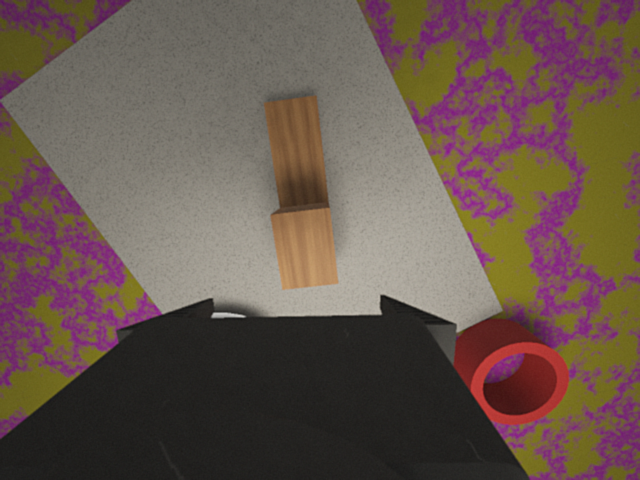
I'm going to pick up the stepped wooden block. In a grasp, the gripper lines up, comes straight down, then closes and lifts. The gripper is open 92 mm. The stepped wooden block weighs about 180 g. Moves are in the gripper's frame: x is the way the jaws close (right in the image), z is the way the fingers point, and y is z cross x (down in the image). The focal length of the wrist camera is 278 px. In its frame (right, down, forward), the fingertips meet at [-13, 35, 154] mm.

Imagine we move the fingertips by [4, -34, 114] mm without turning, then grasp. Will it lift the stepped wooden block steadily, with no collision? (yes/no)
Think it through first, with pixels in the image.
Open fingertips: [261, 215] and [360, 212]
Their height above the table: 42 mm
Way in: clear.
The fingers overlap it by 23 mm from their tips.
Width at the pads: 50 mm
Once gripped, the pads press on it head-on.
Weight: about 180 g
Center of mass: [305, 222], 13 mm horizontally from the middle of where it's gripped
The pads can hold that.
Answer: yes

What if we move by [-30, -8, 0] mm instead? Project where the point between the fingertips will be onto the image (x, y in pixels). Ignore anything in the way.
[241, 291]

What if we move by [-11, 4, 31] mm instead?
[284, 287]

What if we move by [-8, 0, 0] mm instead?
[281, 303]

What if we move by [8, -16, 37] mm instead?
[312, 256]
